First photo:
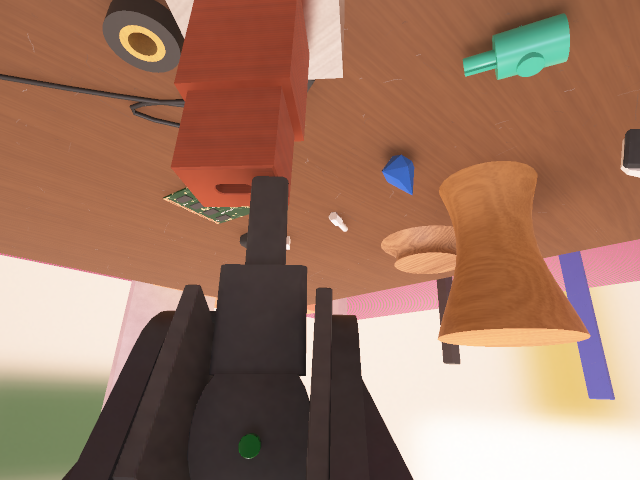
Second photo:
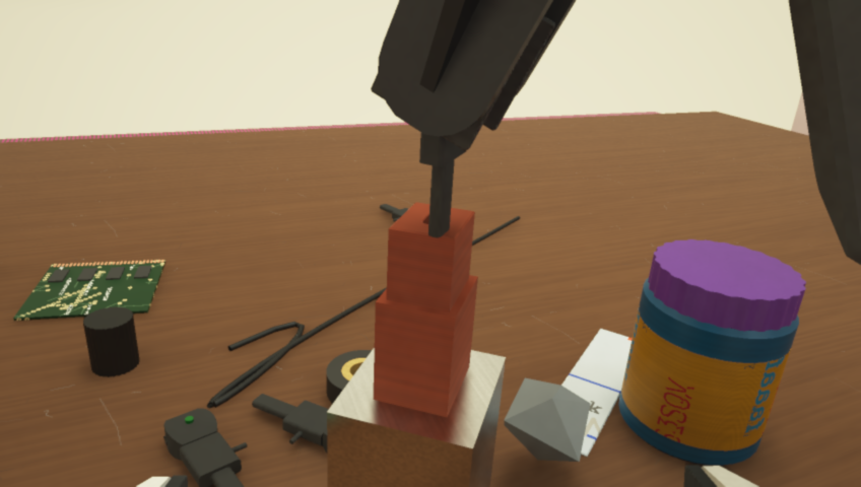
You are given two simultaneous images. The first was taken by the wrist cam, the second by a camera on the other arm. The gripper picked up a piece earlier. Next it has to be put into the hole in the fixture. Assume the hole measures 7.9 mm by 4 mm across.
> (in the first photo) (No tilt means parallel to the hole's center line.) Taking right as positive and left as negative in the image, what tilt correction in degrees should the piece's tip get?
2°
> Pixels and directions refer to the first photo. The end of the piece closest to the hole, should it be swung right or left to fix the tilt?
It should be swung right.
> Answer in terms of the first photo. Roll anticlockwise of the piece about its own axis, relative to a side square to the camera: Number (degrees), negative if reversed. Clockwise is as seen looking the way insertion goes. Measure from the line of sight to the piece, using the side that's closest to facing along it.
7
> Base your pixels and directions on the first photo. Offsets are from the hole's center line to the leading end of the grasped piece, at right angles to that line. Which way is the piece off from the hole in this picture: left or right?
right
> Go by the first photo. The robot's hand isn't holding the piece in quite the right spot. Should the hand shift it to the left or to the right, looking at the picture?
It should shift it to the left.
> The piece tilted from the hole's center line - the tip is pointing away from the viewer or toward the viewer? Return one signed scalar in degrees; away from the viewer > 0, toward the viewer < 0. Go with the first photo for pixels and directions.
1
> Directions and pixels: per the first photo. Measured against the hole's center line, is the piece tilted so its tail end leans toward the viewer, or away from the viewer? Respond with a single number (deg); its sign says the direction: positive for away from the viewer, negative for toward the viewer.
-1
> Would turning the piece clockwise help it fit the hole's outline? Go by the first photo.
No.
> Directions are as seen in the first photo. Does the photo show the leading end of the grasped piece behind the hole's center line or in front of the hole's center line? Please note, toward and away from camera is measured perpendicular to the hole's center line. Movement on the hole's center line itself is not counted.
In front
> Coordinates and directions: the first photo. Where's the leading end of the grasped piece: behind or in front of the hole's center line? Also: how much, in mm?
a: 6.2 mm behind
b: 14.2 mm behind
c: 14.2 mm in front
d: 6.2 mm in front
d
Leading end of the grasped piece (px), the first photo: (270, 180)
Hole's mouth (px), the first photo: (234, 189)
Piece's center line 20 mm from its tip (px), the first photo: (264, 280)
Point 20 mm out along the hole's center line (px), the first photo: (221, 284)
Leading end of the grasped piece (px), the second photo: (438, 231)
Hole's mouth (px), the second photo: (433, 218)
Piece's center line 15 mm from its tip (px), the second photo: (442, 169)
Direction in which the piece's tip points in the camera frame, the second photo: [-0.05, 0.90, 0.43]
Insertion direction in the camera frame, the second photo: [-0.06, 0.92, 0.39]
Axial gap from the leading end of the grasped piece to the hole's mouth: 0.3 mm
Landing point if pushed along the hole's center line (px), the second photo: (438, 233)
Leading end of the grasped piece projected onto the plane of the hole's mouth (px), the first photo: (270, 179)
